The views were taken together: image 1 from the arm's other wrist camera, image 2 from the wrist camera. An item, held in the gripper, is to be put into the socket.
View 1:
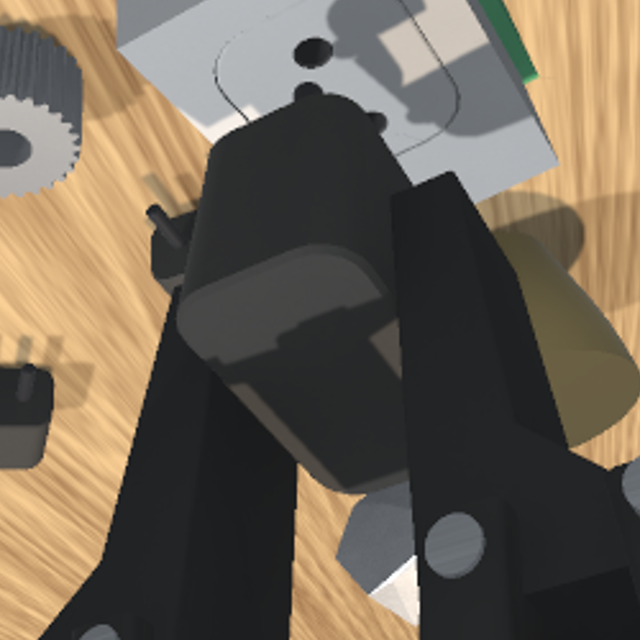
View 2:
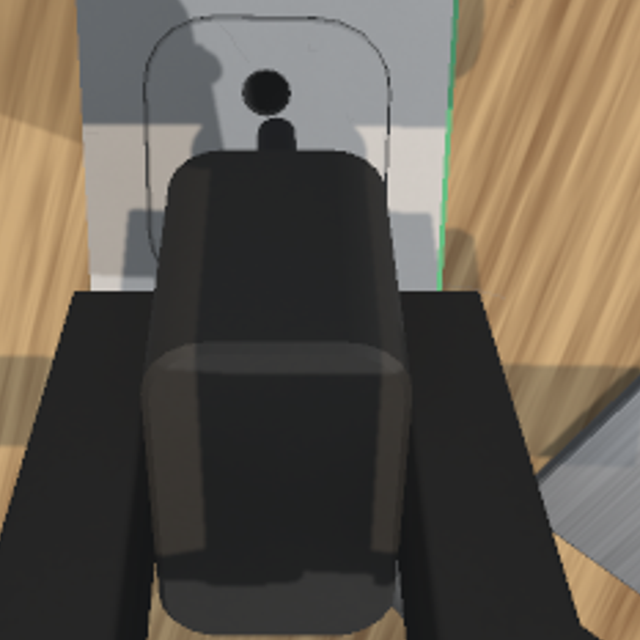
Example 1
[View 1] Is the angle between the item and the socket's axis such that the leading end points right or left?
right
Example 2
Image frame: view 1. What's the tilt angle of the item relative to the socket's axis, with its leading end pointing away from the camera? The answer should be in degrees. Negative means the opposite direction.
12
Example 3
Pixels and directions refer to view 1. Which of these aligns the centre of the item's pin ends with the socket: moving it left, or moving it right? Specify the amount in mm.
right, 2.0 mm
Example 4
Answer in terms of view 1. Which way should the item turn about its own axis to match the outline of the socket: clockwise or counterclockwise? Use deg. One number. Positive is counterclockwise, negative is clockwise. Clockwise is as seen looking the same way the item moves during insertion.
0
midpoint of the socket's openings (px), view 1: (342, 90)
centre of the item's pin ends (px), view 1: (340, 139)
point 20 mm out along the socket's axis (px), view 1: (366, 186)
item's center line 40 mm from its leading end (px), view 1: (339, 345)
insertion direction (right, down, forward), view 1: [-0.17, -0.69, 0.70]
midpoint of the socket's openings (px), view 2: (266, 164)
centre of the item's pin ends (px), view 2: (276, 197)
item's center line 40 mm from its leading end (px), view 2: (276, 457)
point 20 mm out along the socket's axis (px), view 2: (254, 227)
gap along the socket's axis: 9.9 mm
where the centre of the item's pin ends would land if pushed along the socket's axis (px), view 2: (281, 168)
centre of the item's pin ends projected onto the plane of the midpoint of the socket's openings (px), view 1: (330, 94)
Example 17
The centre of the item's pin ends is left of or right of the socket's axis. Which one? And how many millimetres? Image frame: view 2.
right, 2.0 mm
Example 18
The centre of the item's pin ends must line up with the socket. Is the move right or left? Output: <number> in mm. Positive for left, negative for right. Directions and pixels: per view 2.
2.0
